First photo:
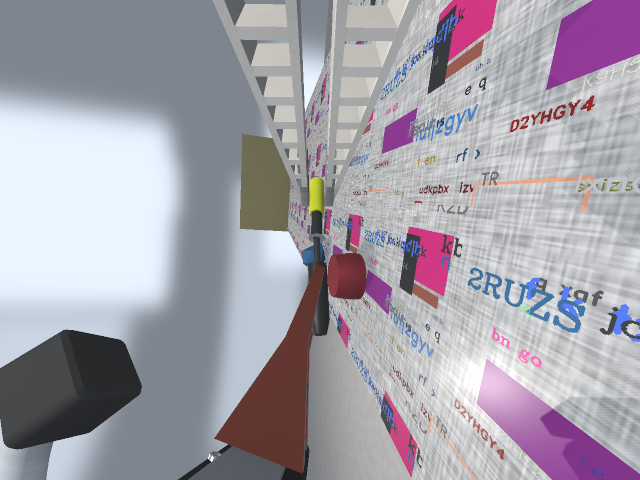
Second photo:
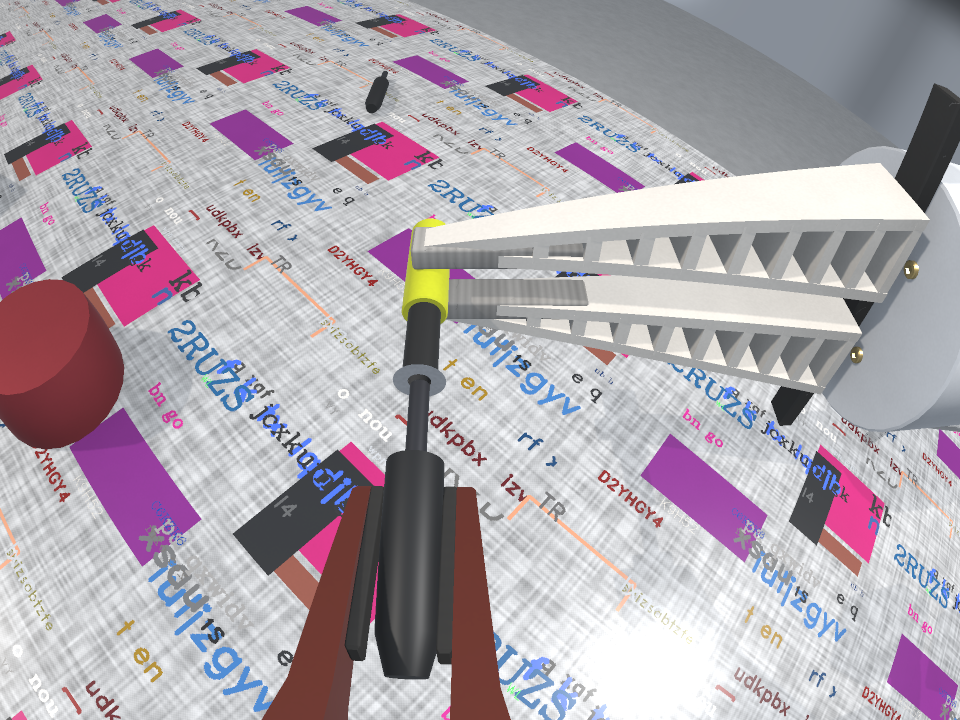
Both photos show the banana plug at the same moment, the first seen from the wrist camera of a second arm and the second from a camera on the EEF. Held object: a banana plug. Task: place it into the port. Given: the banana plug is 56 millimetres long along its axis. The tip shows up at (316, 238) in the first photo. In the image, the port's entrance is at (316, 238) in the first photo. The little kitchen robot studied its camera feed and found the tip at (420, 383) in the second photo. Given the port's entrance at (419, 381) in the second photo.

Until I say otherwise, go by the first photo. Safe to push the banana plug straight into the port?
Yes. It's lined up and straight, so slide it straight in.
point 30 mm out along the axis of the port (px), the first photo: (316, 283)
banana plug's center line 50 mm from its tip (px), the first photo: (319, 321)
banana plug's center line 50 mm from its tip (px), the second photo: (407, 640)
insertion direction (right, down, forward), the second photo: [-0.01, -0.76, 0.64]
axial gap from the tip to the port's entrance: 1 mm
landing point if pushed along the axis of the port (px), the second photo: (420, 380)
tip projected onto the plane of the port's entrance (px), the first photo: (316, 238)
